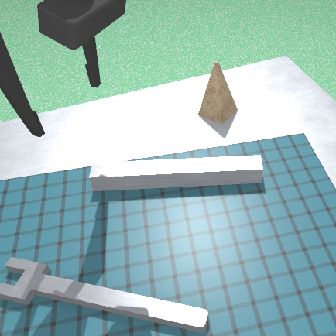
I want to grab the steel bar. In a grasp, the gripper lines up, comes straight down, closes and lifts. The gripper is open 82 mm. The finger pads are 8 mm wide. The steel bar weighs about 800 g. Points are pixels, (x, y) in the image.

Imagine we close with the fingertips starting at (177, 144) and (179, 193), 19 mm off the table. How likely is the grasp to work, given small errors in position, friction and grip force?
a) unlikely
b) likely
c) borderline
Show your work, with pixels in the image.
Way in: clear.
The fingers overlap it by 3 mm from their tips.
Width at the pads: 24 mm
Once gripped, the pads press on it head-on.
Weight: about 800 g
Center of mass: (178, 172), 1 mm horizontally from the middle of where it's gripped
The pads can hold that.
Answer: b
